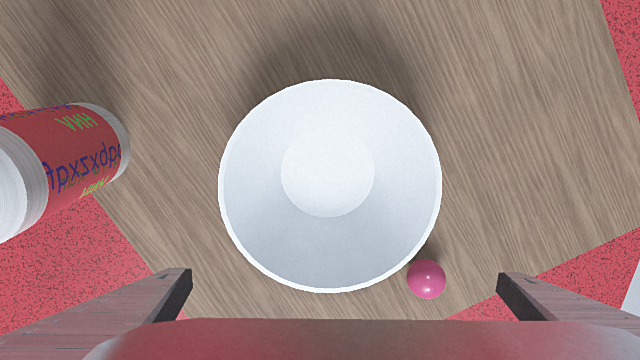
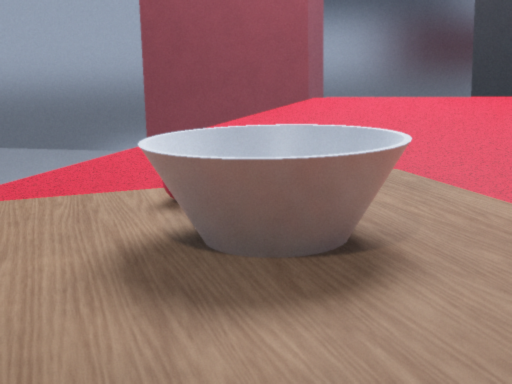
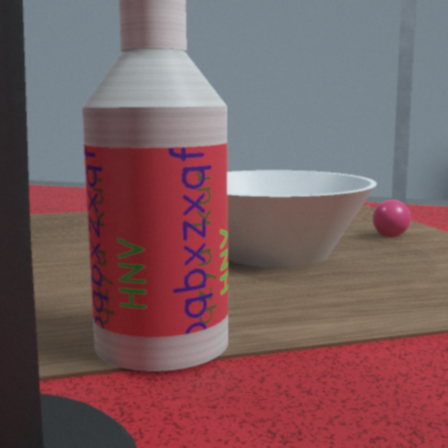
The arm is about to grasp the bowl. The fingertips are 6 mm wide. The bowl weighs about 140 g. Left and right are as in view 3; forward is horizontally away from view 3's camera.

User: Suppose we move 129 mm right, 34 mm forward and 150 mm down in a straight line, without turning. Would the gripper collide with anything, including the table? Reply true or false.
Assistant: false
